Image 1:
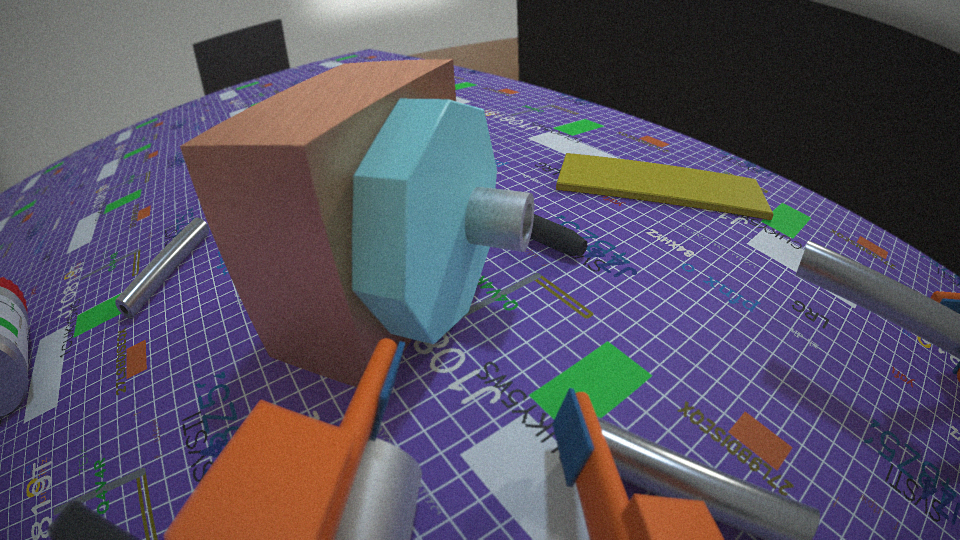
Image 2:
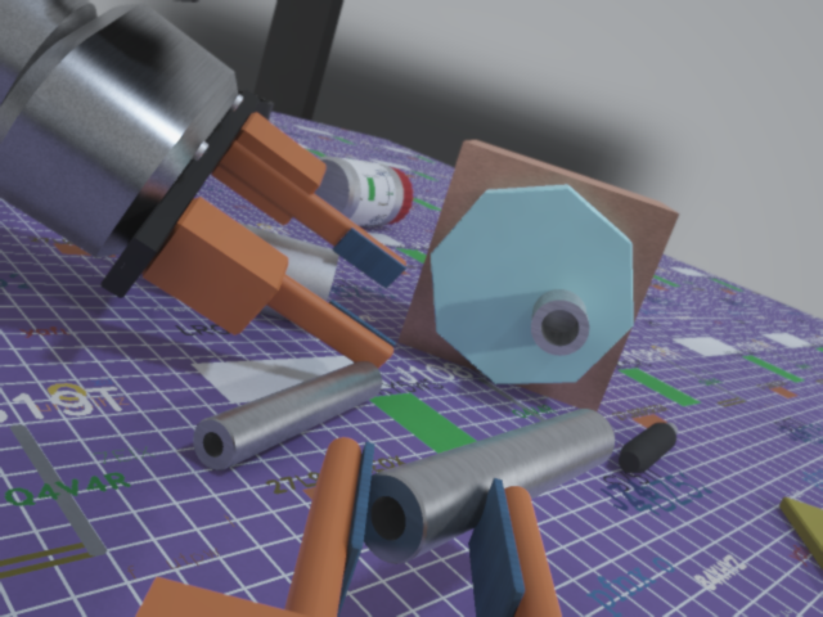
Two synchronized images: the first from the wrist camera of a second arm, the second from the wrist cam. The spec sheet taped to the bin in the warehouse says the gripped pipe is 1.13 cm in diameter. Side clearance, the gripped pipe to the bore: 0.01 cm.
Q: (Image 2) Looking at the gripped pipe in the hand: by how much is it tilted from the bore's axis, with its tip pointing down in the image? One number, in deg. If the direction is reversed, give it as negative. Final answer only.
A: +10

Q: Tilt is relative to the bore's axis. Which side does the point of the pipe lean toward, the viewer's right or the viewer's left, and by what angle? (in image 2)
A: The viewer's right, 25°

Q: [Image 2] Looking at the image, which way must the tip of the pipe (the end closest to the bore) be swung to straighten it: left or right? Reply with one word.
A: left

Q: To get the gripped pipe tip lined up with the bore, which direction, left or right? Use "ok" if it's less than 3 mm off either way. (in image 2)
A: Left

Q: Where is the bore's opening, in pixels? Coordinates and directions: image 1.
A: [527, 222]

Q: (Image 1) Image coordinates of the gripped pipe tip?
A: [802, 257]

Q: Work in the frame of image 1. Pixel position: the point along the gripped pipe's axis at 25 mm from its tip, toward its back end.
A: [873, 291]

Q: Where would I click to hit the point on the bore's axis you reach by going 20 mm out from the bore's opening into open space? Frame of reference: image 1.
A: [594, 232]

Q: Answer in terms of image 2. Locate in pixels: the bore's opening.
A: [560, 328]

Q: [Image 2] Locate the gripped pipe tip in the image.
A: [586, 437]

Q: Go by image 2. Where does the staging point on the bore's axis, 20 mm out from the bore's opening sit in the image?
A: [561, 346]

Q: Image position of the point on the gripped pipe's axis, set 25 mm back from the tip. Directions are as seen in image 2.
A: [529, 461]

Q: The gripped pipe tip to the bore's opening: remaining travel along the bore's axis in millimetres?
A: 85 mm

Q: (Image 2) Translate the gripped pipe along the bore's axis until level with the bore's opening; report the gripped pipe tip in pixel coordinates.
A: [572, 327]

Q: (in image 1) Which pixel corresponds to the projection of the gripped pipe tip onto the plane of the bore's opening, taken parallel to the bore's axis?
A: [530, 212]

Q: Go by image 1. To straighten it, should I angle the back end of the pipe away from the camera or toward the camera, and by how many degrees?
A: Away from the camera, 25 degrees

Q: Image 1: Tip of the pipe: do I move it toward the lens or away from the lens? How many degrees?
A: Toward the lens, 25°

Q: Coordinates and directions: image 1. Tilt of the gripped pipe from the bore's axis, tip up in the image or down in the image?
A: Up
